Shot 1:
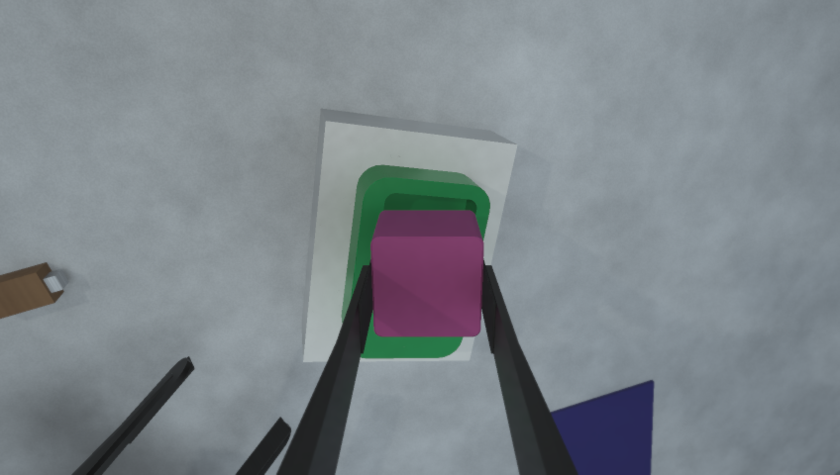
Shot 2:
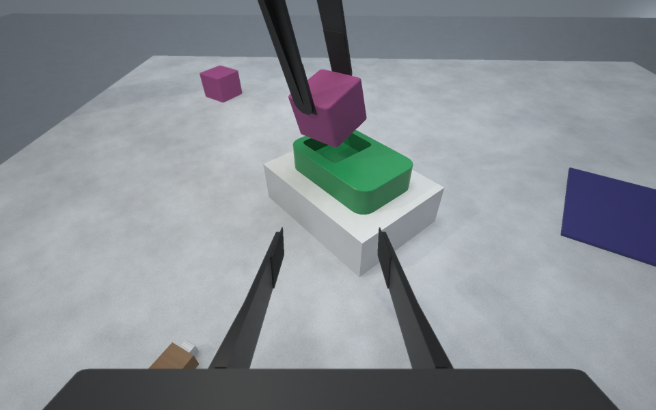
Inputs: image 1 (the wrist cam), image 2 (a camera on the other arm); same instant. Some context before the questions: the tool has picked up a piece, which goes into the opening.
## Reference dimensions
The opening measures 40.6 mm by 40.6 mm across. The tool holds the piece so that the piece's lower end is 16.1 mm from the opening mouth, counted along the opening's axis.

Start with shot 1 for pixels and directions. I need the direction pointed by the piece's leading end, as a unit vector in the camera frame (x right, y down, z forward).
[0.00, -0.33, 0.94]

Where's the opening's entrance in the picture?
(425, 241)

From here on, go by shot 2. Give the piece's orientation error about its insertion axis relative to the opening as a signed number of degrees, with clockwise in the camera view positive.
-9.1°

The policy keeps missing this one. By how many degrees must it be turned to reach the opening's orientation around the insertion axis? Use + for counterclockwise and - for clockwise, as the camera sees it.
-9.1°

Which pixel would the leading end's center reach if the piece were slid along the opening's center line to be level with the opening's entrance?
(333, 144)

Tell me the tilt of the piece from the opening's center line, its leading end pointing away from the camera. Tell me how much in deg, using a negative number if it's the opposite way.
9.1

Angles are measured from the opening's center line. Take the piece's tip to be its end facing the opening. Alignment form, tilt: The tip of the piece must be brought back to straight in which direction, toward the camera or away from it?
The tip must be brought back 9.1° toward the camera.

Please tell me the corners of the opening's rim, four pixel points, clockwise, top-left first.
(301, 142), (339, 125), (373, 144), (334, 164)

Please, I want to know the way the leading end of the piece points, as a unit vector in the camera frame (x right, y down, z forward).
[0.20, 0.61, 0.77]

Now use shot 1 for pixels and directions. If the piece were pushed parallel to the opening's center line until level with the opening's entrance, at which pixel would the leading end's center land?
(418, 239)

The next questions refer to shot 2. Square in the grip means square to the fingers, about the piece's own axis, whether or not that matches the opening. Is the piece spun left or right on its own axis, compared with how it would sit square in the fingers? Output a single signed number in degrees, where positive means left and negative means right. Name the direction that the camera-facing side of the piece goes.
0.0

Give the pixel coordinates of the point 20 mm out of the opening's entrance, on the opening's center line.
(337, 120)

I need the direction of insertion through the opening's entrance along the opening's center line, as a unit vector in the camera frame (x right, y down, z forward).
[0.01, 0.74, 0.68]

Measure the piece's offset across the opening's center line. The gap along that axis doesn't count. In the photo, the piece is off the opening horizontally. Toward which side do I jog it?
The right side

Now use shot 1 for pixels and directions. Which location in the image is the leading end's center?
(427, 254)

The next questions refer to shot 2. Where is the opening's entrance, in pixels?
(337, 143)

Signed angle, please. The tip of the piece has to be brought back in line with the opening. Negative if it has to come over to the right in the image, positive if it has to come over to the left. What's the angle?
11.2°

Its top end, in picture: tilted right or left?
left

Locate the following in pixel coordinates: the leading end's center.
(333, 126)

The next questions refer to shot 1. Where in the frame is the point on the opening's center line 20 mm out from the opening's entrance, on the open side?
(438, 260)

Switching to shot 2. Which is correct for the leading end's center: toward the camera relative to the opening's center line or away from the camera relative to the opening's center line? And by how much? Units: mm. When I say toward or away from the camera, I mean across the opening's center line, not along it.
2 mm toward

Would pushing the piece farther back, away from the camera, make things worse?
No
